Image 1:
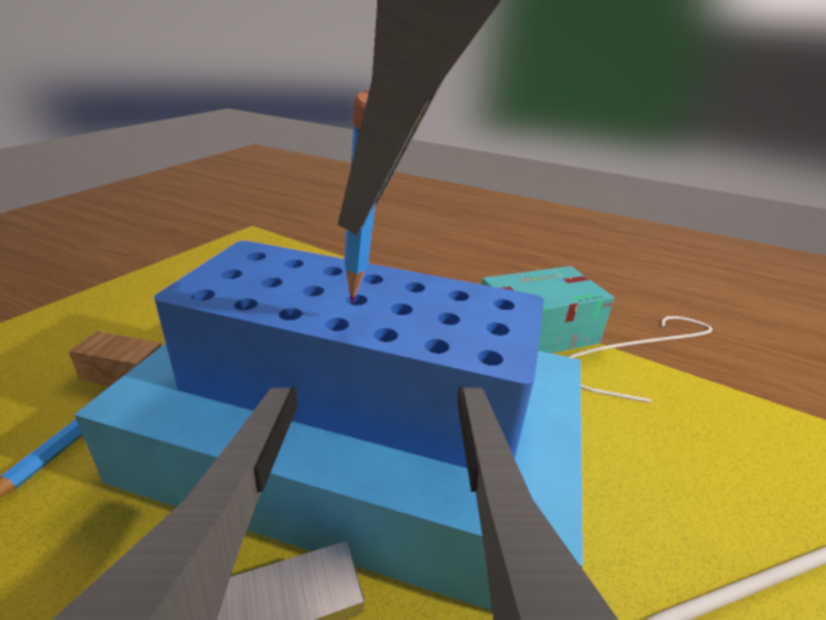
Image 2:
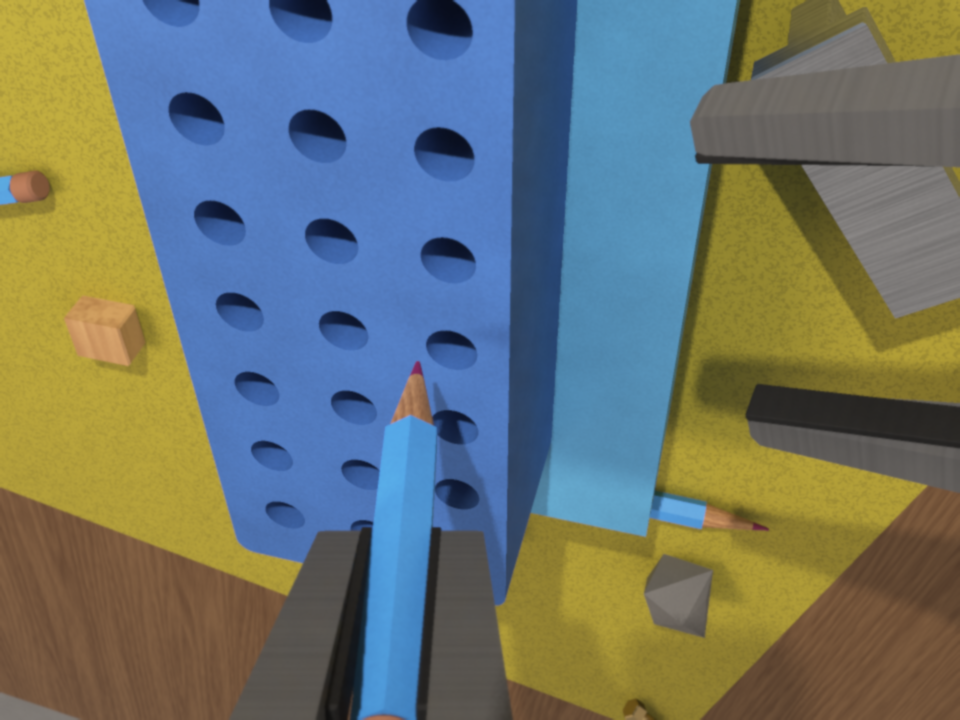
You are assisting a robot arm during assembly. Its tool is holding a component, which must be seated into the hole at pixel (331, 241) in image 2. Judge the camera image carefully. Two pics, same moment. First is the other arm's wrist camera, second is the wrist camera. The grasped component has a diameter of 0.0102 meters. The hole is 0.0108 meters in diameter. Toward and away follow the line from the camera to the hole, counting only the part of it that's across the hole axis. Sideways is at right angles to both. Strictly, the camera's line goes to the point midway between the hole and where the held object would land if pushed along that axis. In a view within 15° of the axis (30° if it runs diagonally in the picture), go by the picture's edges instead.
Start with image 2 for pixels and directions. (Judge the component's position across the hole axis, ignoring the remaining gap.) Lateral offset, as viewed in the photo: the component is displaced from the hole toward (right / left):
Right
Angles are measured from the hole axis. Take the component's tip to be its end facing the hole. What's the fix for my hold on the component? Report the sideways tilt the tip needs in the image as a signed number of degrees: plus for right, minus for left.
9°
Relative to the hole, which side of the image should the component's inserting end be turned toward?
Right
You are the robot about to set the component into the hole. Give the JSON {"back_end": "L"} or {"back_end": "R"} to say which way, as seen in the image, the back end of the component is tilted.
{"back_end": "R"}
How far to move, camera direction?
8 mm toward the camera.
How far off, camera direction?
8 mm too far from the camera.
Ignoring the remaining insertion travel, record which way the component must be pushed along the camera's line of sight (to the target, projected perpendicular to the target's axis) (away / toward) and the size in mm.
Toward, 8 mm
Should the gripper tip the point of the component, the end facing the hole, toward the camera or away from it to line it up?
Toward the camera
